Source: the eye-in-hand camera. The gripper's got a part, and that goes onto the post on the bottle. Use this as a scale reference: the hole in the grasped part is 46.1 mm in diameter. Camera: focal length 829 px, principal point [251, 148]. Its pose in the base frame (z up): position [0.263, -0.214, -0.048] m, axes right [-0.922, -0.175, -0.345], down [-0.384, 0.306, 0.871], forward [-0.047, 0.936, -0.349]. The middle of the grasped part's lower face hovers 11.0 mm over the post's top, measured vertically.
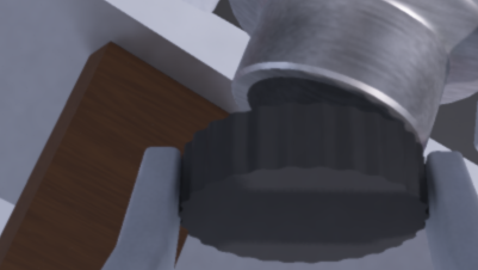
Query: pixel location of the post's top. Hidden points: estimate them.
[325, 122]
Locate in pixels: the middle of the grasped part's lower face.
[302, 163]
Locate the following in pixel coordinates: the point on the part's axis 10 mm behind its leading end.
[302, 207]
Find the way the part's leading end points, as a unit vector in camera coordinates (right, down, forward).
[0.02, -0.89, 0.46]
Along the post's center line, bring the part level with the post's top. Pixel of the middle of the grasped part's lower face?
[318, 119]
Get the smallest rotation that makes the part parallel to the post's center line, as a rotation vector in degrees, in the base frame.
[-9, 18, 0]
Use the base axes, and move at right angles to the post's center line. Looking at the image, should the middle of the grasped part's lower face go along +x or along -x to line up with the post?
-x
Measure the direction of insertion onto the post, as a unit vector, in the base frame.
[0.00, 0.00, -1.00]
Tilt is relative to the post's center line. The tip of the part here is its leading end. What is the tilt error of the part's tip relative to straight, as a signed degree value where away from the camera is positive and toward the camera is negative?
+7°
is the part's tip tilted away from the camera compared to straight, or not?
yes
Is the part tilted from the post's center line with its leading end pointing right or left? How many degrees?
19 degrees left
